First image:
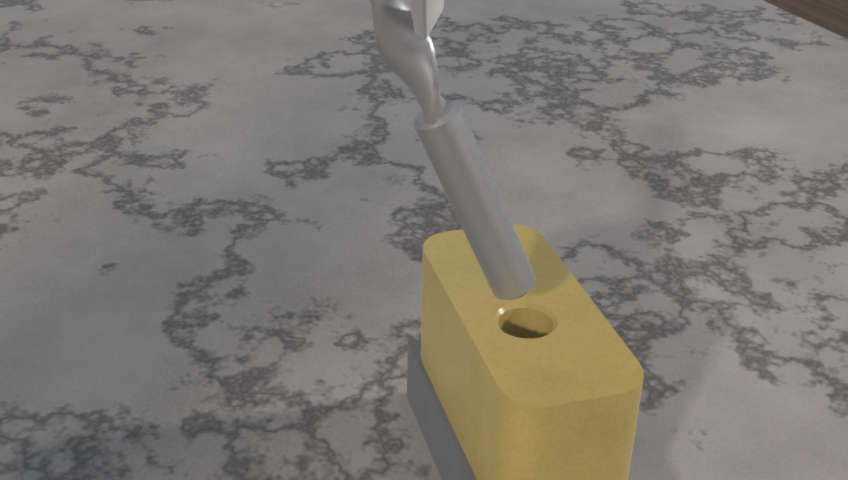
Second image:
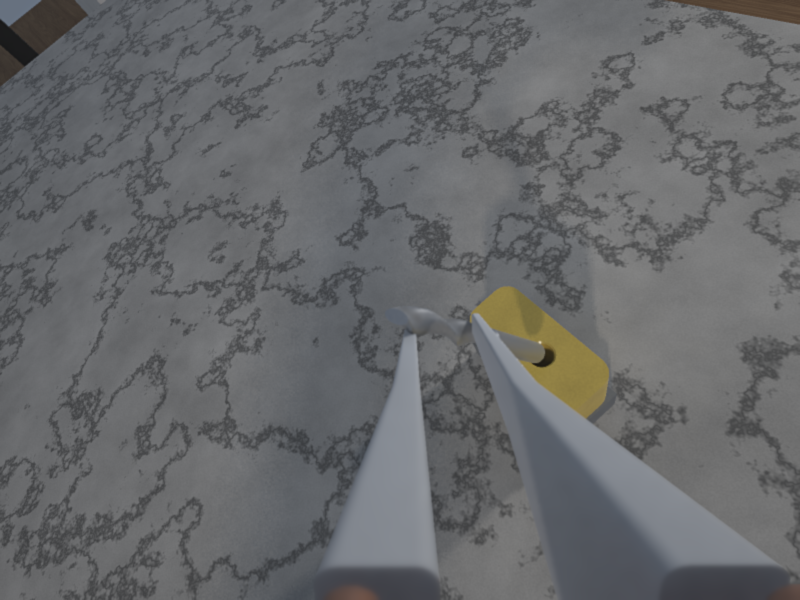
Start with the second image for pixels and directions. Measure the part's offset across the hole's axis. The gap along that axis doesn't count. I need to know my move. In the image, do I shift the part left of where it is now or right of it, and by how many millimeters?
Right of it, 2.2 mm

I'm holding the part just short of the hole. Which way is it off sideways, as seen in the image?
Left.

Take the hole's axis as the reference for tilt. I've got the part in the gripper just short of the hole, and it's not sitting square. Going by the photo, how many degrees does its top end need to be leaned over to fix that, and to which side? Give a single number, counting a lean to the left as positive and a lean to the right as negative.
-21.3°

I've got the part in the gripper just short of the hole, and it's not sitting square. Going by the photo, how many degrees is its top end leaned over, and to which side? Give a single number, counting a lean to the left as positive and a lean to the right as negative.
21.3°

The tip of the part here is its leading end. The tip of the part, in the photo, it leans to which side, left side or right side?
right

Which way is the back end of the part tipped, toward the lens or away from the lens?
Toward the lens

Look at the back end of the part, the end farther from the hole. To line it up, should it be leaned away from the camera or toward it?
Away

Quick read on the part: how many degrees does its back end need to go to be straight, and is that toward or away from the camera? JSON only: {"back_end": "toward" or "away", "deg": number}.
{"back_end": "away", "deg": 11.1}

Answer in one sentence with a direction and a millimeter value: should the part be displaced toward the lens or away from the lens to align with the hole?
It should be displaced 2.1 mm away from the lens.

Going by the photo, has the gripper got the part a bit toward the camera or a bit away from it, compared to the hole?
A bit toward the camera, 2.1 mm.
